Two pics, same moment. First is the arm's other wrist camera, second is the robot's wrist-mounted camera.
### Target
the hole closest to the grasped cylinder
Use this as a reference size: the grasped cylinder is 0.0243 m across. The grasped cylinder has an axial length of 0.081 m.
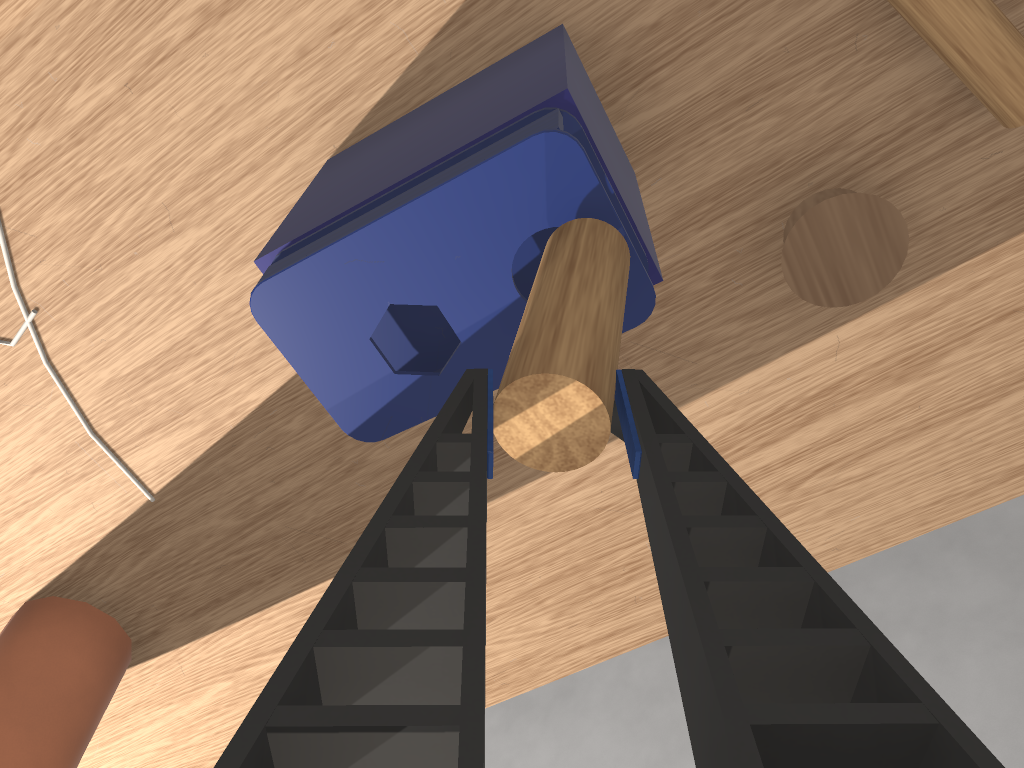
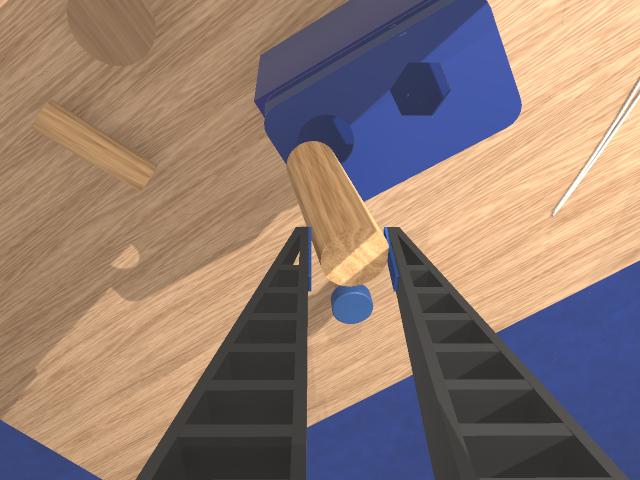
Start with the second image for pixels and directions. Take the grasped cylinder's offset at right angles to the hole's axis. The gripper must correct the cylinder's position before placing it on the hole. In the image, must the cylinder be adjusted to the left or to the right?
To the right
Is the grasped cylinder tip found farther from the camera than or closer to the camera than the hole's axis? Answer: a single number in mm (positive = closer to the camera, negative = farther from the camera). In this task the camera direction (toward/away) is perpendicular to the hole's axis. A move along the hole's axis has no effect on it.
-6.5
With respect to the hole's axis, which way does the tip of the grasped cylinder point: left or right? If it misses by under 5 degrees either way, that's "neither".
Left
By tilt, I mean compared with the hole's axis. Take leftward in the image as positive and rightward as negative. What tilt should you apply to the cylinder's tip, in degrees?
-7°
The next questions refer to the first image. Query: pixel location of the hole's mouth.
(558,271)
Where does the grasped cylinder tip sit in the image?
(586,258)
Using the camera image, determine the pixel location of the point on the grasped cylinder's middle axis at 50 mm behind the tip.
(567,347)
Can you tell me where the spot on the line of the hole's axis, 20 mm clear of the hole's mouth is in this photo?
(559,302)
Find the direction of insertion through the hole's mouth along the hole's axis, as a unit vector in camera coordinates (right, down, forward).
[0.04, -0.54, 0.84]
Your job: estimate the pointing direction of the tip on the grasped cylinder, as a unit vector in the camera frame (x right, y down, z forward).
[0.17, -0.54, 0.83]
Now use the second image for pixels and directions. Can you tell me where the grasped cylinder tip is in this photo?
(311,165)
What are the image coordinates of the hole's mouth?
(325,142)
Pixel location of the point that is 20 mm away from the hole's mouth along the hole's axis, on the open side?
(329,159)
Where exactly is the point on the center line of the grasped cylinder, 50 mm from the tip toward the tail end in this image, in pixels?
(334,214)
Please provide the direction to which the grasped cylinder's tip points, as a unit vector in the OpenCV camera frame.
[-0.20, -0.51, 0.84]
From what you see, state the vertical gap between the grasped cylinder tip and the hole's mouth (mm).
8.4 mm
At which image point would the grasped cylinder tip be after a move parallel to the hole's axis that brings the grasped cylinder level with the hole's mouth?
(310,158)
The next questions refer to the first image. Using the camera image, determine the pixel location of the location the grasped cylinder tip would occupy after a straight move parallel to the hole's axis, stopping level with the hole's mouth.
(585,247)
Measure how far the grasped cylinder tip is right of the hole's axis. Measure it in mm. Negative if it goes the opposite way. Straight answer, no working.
8.2
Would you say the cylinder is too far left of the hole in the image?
No
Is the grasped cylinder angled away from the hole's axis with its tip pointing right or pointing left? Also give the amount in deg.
Right, 7 degrees
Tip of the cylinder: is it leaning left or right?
Right.
